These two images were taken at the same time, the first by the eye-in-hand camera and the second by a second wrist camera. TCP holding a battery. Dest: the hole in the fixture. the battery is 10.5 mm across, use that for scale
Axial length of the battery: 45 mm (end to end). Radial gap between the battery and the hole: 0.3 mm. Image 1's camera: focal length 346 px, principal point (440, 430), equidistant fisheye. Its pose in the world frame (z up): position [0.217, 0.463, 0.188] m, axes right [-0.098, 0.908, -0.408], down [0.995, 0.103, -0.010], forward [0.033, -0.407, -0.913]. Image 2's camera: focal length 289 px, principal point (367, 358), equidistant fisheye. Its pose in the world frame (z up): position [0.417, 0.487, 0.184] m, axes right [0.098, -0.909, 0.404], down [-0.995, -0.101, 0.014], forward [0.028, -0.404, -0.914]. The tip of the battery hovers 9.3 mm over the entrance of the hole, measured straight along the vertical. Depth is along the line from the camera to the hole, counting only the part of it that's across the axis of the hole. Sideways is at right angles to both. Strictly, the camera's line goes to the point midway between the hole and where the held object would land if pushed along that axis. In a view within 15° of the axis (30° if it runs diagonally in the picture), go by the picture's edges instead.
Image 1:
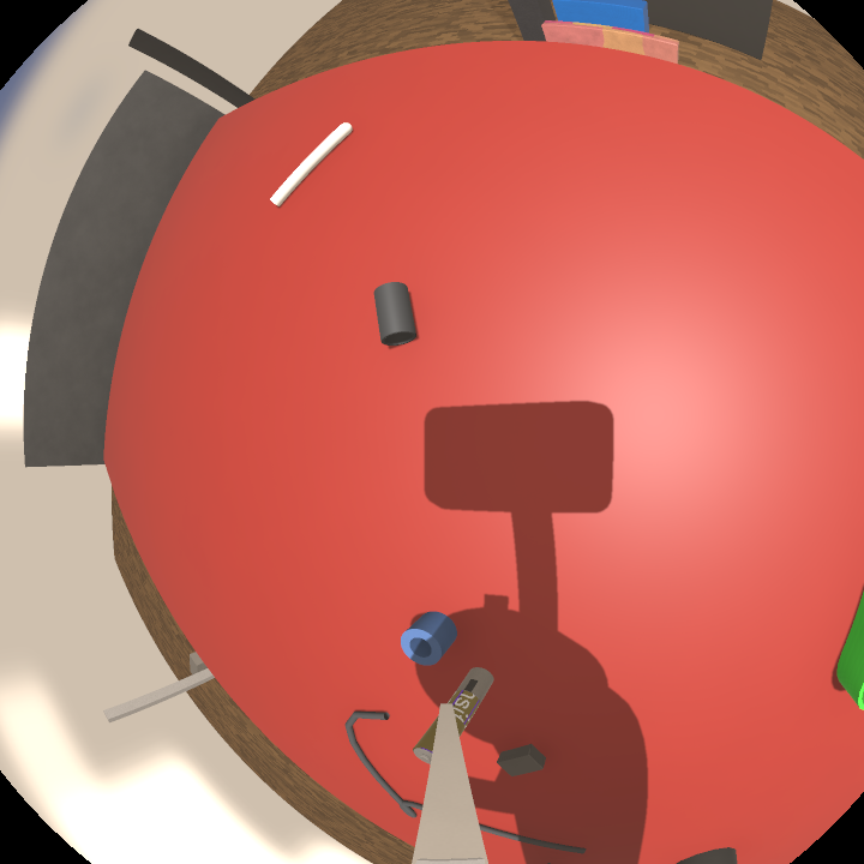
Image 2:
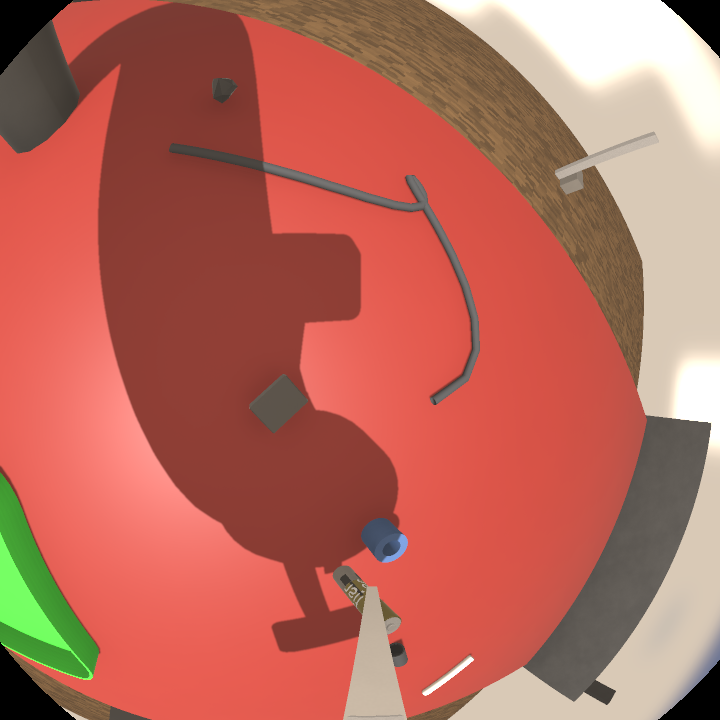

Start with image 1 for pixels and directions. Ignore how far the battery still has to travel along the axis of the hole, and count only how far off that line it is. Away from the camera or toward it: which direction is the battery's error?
Toward the camera.
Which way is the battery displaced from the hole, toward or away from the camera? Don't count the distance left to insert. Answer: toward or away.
toward
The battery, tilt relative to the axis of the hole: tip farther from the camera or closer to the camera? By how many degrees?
8° closer
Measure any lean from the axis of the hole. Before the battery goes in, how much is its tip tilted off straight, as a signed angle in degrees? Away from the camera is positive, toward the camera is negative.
-8°
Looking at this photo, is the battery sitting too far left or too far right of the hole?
It's sitting too far right.
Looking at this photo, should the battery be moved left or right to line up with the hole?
It should be moved left.
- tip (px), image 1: (481, 675)
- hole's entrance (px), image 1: (420, 647)
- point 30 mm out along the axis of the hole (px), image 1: (385, 684)
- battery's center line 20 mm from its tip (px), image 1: (459, 709)
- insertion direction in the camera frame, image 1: [0.41, 0.01, 0.91]
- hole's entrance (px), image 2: (391, 548)
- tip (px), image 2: (342, 573)
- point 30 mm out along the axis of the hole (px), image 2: (421, 579)
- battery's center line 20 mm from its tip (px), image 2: (360, 595)
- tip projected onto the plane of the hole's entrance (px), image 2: (336, 562)
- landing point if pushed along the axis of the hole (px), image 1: (488, 663)
